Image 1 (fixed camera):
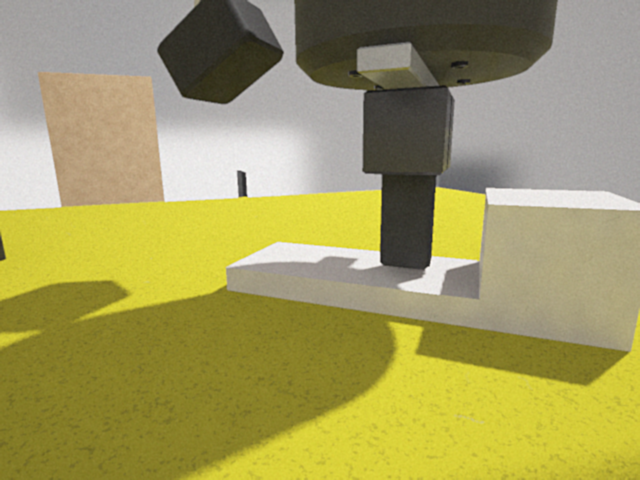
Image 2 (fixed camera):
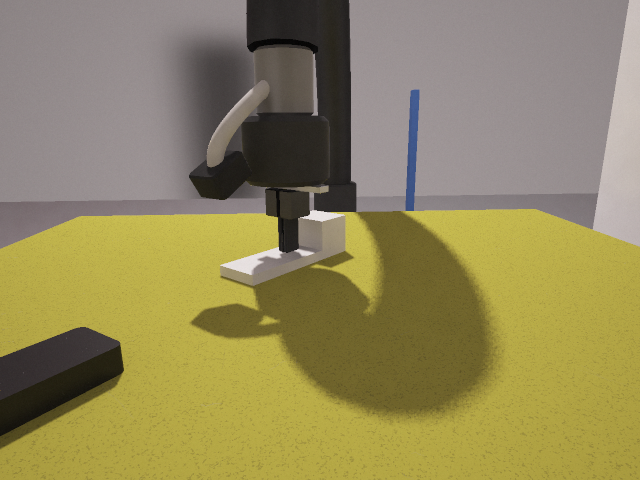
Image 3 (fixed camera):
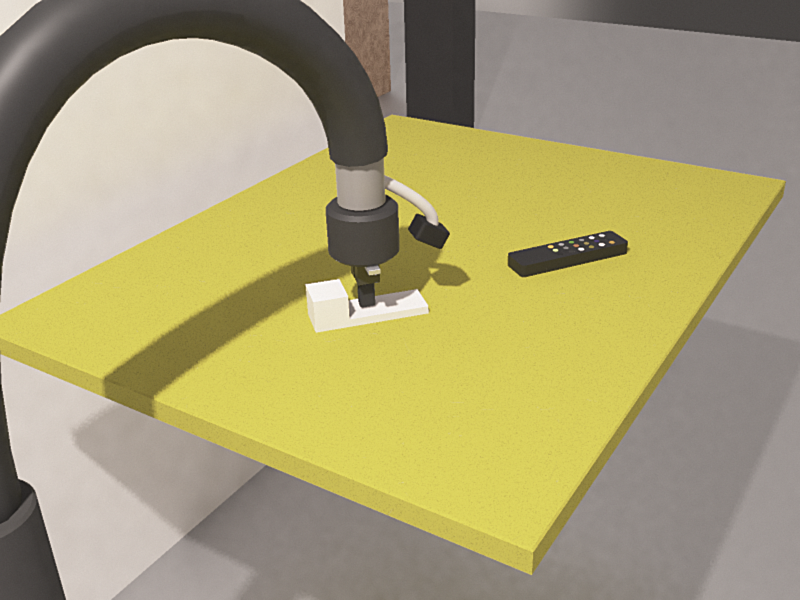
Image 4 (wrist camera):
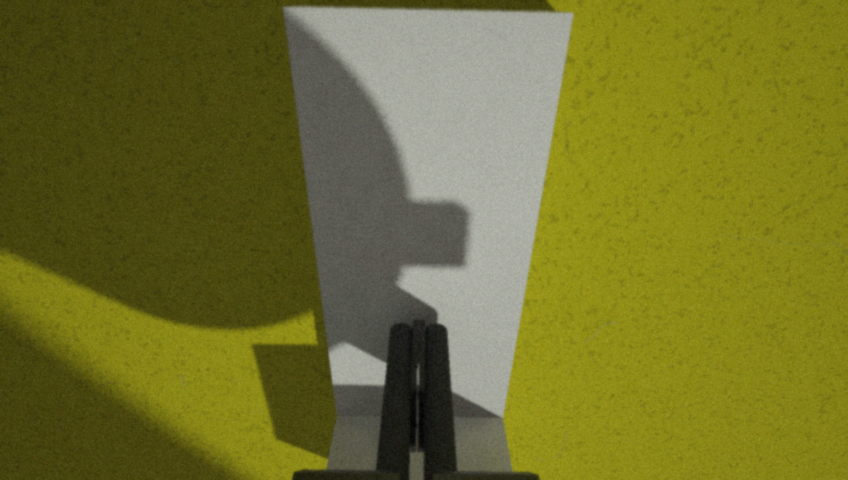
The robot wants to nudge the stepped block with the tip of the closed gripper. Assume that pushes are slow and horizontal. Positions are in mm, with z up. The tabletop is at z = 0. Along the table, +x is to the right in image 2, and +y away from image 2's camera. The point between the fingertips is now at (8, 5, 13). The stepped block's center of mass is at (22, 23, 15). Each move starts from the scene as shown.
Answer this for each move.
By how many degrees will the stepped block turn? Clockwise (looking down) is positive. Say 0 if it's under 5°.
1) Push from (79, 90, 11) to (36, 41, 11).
0
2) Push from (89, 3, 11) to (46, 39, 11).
-17
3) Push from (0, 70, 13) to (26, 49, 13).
13
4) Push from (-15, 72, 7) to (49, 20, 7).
35
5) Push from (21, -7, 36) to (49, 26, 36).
-14
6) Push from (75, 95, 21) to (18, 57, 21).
-15
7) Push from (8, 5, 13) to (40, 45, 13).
0
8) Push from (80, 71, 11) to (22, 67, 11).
-16
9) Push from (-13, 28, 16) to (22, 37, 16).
11
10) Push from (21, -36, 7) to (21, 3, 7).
10
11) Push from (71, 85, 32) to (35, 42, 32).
0
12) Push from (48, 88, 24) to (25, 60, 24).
-8
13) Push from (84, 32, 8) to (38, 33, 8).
-17
